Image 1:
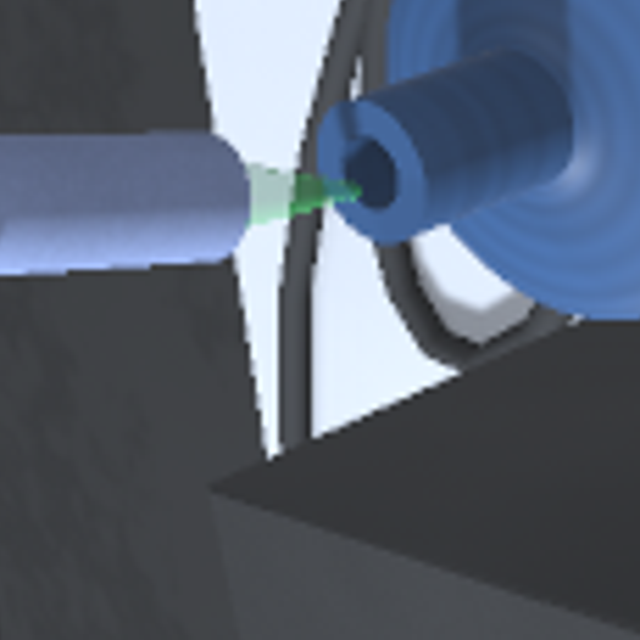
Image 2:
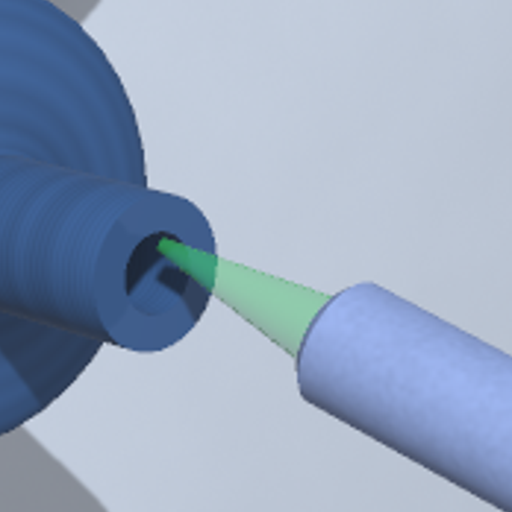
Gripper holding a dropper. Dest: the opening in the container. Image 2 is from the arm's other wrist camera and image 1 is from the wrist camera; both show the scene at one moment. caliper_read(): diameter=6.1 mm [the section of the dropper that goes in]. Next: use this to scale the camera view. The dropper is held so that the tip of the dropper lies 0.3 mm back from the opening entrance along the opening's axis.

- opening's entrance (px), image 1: (369, 172)
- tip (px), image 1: (356, 190)
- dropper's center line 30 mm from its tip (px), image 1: (89, 201)
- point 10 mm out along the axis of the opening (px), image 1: (280, 204)
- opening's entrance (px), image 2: (157, 273)
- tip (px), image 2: (163, 245)
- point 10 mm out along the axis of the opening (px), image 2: (253, 299)
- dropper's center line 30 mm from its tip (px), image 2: (474, 415)
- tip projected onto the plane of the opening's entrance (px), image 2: (160, 244)
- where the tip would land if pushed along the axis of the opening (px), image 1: (359, 189)
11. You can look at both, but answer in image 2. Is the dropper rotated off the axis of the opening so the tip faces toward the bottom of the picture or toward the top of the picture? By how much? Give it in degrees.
up, 12.2°
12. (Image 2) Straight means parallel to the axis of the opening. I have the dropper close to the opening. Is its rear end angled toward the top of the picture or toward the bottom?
Bottom
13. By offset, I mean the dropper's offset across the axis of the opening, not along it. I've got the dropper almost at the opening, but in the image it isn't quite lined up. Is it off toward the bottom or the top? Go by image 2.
top
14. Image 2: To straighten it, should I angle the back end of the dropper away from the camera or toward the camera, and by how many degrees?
Toward the camera, 10.0 degrees
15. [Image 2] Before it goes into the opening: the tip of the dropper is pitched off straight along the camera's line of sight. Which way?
Toward the lens
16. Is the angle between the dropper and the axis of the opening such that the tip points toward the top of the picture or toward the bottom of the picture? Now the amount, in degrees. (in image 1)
down, 12.3°
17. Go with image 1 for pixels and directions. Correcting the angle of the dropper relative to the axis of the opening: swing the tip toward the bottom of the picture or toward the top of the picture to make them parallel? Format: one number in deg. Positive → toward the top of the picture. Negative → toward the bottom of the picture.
+12.3
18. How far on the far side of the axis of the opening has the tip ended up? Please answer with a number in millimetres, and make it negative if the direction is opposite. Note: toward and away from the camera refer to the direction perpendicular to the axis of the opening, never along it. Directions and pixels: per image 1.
+2
